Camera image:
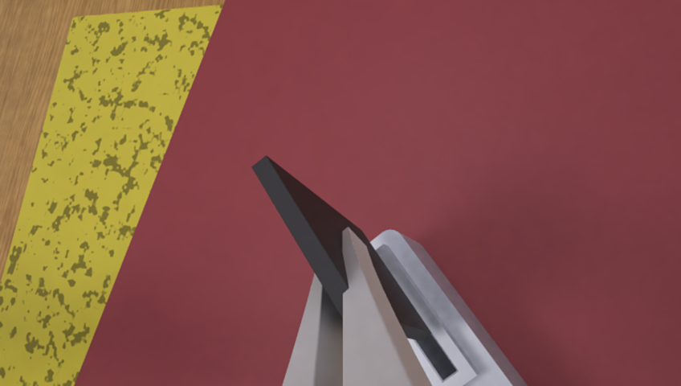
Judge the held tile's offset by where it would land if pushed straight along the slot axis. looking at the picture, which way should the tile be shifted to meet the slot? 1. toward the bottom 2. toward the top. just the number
1
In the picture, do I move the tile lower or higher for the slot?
Move it lower in the picture.
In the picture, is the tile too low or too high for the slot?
It's too high in the picture.
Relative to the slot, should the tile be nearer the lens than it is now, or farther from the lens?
Nearer
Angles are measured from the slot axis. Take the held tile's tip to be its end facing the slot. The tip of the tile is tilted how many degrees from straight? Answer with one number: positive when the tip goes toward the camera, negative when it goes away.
-2°
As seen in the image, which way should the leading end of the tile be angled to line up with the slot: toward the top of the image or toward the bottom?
top
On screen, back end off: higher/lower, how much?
Higher, 5°
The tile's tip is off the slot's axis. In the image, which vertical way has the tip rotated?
Down
